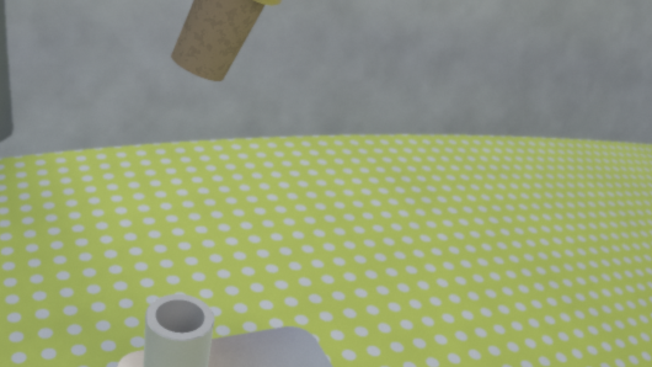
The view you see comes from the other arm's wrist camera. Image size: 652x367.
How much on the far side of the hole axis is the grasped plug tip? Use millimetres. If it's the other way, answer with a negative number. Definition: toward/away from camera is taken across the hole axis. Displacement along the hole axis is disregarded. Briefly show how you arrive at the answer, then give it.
Leading end at (197, 66), hole at (180, 315)
Gap along the axis ≈ 81.6 mm
Pushed straight in, it lands at (177, 323)
Its miss has a component of 7.7 px closer to the camera
Scale that way ≈ 2.18 px/mm
Offset = 7.7 / 2.18 = 3.5 mm
Answer: -3.5
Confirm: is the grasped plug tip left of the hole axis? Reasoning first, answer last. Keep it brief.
Leading end at (197, 66), hole at (180, 315)
Gap along the axis ≈ 81.6 mm
Pushed straight in, it lands at (177, 323)
Its miss has a component of 2.2 px left
Scale that way ≈ 3.25 px/mm
Offset = 2.2 / 3.25 = 0.7 mm
Answer: Yes
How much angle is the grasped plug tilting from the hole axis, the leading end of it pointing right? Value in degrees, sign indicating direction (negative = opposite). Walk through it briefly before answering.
Leading end at (197, 66)
10 mm back along its center line: (215, 30)
If it were straight, that would be at (200, 26)
The difference has a component of 15.2 px right
At about 4.4 px/mm, that's 15.2 / 4.4 = 3.5 mm
Its rear end leans asin(3.5 / 10) = 20° that way, so its leading end points left
Answer: -20
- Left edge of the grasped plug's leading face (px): (171, 55)
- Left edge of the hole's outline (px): (155, 313)
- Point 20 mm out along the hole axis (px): (184, 264)
